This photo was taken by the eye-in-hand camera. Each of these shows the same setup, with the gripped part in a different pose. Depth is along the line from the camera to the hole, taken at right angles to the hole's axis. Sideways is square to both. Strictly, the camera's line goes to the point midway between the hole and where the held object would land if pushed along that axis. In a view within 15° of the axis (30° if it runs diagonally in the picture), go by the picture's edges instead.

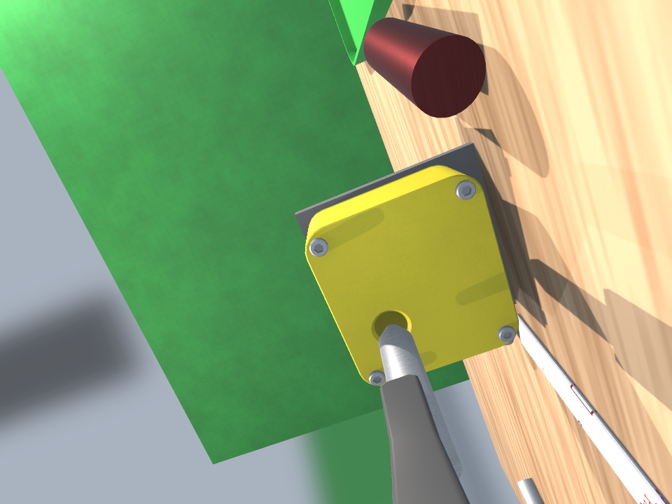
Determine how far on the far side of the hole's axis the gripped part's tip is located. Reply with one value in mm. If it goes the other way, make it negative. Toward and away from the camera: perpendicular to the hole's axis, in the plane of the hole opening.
0.0

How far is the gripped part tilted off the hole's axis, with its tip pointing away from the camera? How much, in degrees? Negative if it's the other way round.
0

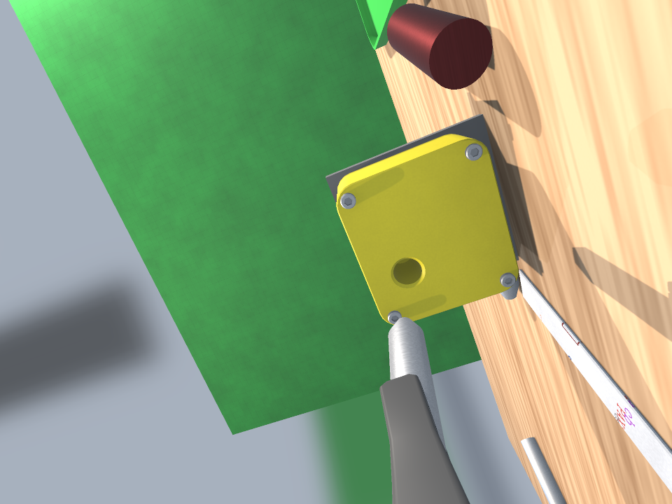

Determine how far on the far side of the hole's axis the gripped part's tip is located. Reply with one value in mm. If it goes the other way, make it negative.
3.0

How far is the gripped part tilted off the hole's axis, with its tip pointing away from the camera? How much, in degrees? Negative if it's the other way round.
-1

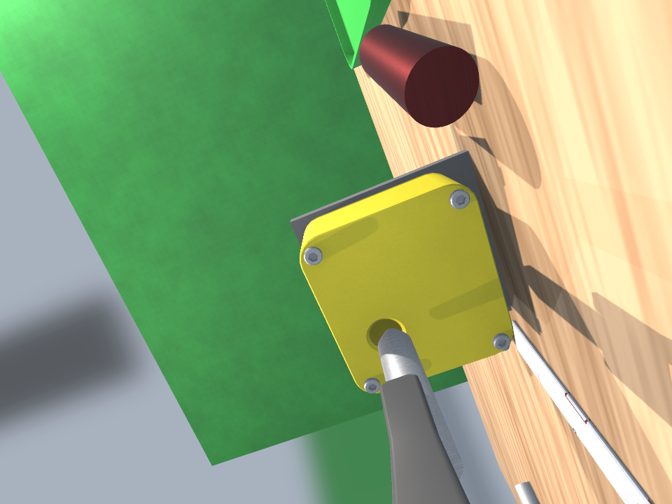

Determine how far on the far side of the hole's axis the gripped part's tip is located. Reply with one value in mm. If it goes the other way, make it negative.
-0.6

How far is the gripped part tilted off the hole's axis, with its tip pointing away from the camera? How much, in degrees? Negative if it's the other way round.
2

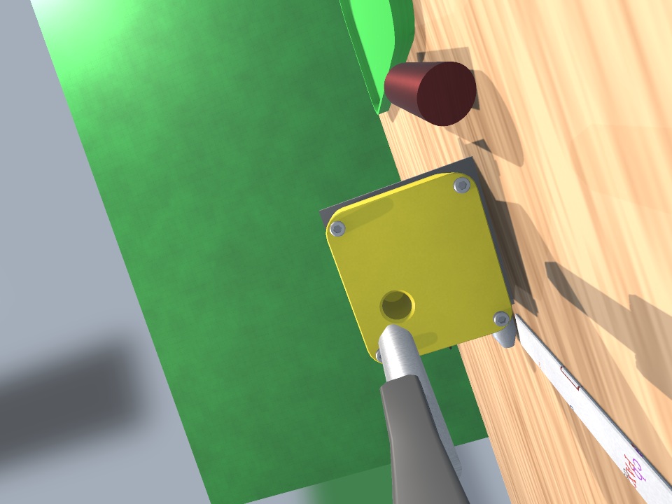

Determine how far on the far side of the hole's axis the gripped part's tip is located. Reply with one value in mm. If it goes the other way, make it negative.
0.4

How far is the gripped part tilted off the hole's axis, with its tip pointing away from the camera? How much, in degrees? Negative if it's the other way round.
-9

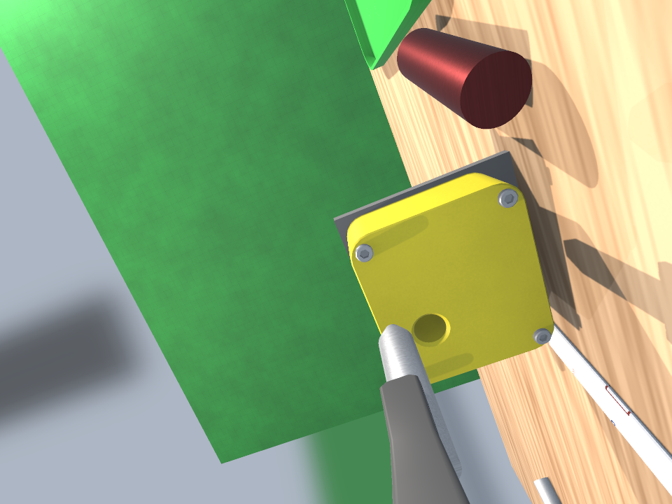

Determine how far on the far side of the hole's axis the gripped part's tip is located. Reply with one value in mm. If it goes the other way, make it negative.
-8.5

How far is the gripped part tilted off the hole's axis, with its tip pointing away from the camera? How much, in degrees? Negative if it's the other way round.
0

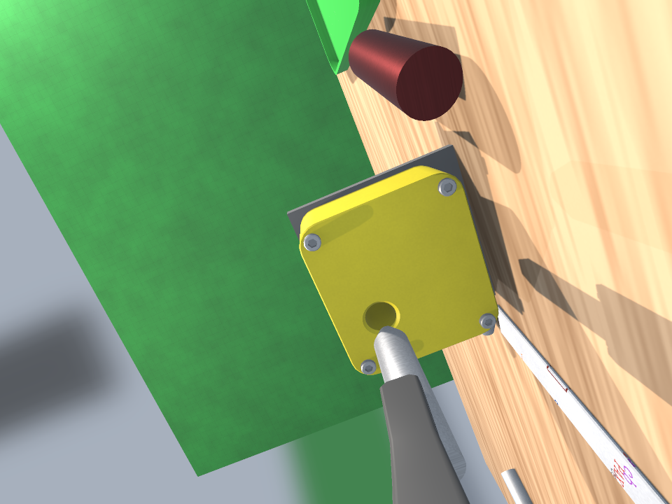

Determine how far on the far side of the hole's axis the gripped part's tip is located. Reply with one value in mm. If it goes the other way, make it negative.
0.1

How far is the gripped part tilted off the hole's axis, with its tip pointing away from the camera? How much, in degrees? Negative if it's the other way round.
0
